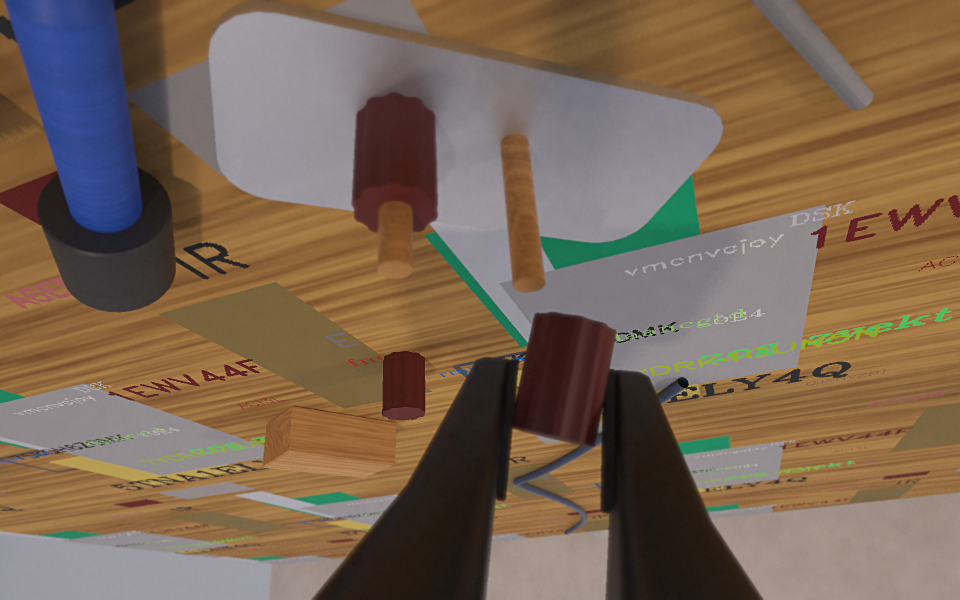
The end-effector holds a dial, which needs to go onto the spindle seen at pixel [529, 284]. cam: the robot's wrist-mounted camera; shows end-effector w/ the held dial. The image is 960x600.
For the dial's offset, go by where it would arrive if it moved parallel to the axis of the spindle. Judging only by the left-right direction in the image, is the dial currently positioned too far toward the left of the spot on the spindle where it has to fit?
No
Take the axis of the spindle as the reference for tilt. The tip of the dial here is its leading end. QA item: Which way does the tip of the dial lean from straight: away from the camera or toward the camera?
The tip leans 13° toward the camera.
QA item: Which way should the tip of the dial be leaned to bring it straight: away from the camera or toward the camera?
The tip should be leaned 13° away from the camera.
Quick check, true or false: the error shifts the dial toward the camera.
False
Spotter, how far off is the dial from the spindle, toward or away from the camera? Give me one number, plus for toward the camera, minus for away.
-7.5 mm
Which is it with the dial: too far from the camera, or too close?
Too far from the camera, 7.5 mm.
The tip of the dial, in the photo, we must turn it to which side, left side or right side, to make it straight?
left
